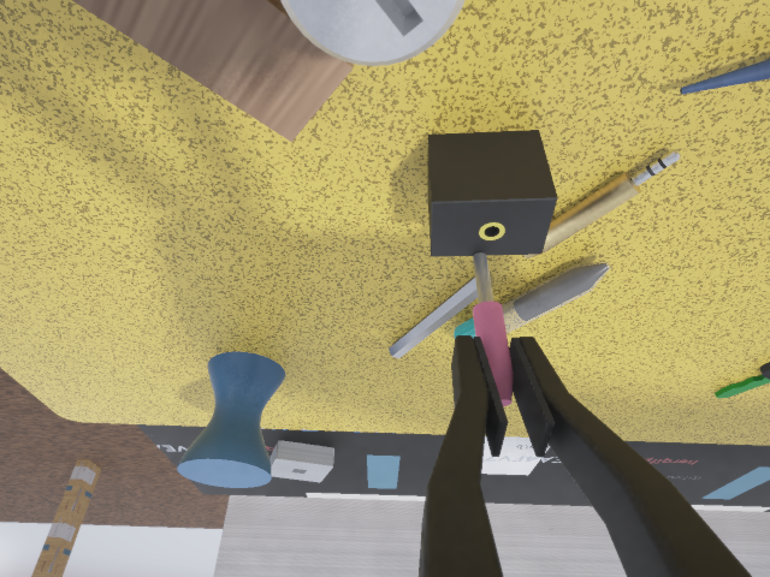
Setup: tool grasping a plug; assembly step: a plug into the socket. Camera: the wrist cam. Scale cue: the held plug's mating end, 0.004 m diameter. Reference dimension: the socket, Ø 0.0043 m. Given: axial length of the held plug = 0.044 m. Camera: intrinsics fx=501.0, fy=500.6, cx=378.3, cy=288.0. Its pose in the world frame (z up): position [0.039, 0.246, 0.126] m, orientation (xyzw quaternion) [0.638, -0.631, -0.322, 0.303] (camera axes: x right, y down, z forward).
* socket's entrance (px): (491, 231)
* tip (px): (479, 255)
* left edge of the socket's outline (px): (484, 232)
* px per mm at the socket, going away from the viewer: 2.5
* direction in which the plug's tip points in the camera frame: [-0.01, -0.84, 0.55]

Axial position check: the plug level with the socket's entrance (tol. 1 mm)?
yes
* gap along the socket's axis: 0.3 mm
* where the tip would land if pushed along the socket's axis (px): (479, 254)
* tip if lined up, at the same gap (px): (492, 232)

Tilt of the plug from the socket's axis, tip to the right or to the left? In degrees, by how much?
left, 1 degree

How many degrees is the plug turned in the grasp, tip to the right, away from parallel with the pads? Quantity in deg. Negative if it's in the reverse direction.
0

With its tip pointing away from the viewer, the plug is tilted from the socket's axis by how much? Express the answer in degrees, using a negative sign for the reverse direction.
-5

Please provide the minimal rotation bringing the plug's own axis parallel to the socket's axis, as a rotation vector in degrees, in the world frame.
[-2, 4, 0]

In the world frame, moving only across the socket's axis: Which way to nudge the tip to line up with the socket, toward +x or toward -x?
+x

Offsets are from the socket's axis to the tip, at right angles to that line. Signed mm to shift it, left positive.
-4.3 mm

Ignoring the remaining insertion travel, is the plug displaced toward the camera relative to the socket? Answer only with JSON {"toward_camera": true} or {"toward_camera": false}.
{"toward_camera": false}

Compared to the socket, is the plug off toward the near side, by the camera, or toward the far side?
Toward the far side, 8.7 mm.

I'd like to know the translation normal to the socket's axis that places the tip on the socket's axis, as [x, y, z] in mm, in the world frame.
[9.5, -1.9, 0.0]

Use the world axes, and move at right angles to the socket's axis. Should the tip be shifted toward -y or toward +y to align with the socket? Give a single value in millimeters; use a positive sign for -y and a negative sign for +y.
1.9

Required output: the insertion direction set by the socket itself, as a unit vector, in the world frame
[0.00, 0.00, -1.00]
